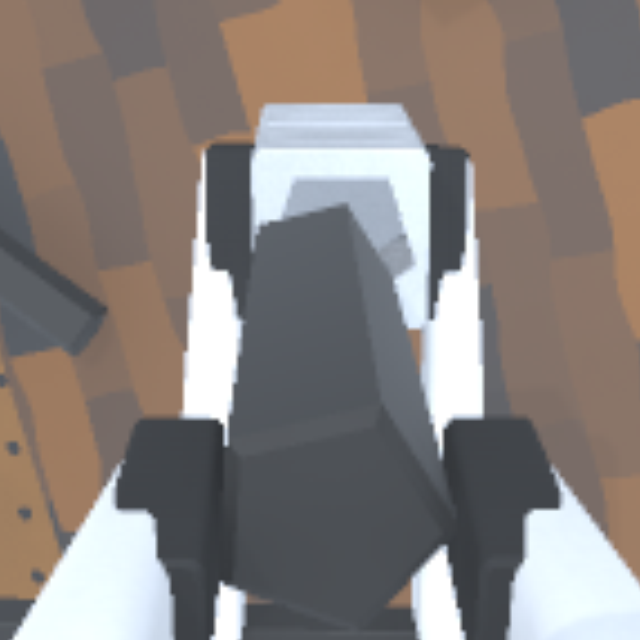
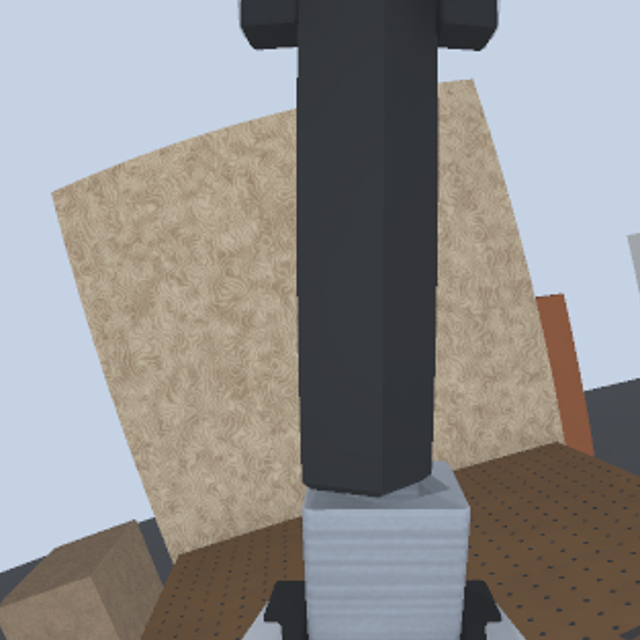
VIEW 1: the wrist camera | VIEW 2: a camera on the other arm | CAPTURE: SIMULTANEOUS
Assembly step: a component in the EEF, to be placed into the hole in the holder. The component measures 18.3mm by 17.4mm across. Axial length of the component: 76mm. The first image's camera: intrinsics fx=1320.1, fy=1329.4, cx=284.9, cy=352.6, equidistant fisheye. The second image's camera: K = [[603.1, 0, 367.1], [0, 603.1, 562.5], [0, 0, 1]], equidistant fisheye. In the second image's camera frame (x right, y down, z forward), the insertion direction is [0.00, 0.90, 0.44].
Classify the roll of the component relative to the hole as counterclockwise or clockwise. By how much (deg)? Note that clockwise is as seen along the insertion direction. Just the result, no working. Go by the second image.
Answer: Counterclockwise, 13.8°
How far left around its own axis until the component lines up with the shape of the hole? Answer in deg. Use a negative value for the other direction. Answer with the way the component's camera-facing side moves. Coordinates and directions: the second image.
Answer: 13.8
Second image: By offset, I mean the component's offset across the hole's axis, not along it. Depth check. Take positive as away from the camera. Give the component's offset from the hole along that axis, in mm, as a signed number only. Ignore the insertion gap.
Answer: -3.6
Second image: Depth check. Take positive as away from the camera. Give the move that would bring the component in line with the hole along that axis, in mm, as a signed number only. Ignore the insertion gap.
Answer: +3.6
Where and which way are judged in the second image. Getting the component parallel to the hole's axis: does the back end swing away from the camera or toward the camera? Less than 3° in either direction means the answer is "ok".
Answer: ok
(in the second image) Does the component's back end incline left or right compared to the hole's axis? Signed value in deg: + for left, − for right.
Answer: 0.0
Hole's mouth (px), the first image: (341, 241)
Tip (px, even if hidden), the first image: (316, 271)
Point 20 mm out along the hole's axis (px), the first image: (346, 283)
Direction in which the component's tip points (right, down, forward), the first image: [0.01, -0.30, 0.95]
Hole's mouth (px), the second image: (383, 481)
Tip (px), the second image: (363, 479)
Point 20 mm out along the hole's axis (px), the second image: (385, 345)
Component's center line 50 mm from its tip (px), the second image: (363, 120)
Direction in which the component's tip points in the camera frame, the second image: [0.00, 0.91, 0.42]
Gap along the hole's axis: 1.5 mm
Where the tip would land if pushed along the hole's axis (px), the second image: (363, 489)
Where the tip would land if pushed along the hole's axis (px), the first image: (316, 268)
